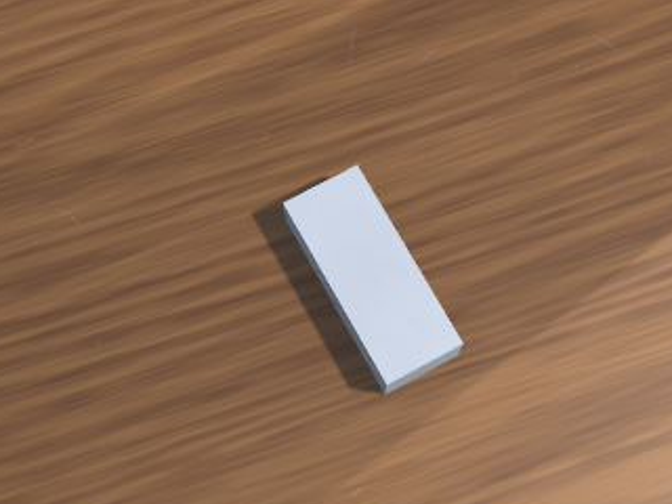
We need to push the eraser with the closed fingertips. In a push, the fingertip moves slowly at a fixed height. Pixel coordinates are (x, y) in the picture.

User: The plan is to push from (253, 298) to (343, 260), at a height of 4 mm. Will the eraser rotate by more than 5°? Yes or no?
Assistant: Yes
